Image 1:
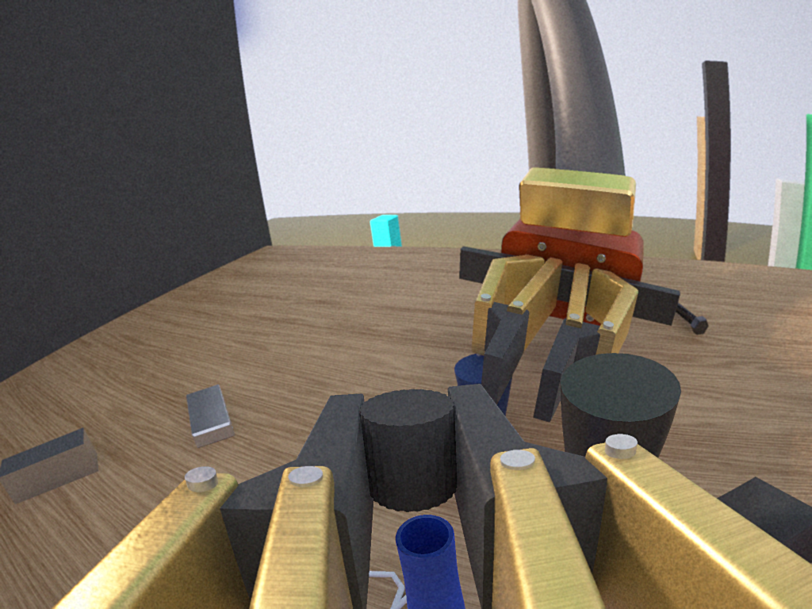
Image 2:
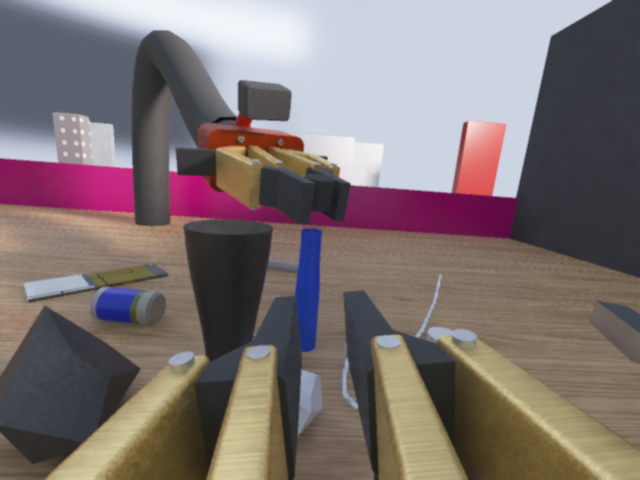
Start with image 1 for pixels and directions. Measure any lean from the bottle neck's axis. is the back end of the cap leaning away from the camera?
yes
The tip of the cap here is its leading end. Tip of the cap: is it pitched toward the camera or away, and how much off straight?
Toward, 12.0°
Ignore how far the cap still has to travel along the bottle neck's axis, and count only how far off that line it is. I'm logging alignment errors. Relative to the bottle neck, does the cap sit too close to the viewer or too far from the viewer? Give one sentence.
It sits too far from the viewer.
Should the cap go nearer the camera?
Yes
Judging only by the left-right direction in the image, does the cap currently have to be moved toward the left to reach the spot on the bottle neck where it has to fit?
No
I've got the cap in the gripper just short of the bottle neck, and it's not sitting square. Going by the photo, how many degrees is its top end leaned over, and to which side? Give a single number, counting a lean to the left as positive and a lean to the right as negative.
-3.7°
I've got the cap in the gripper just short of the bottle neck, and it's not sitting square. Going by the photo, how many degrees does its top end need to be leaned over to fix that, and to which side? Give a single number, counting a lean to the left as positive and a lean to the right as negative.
3.7°
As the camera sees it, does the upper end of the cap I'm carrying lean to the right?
Yes
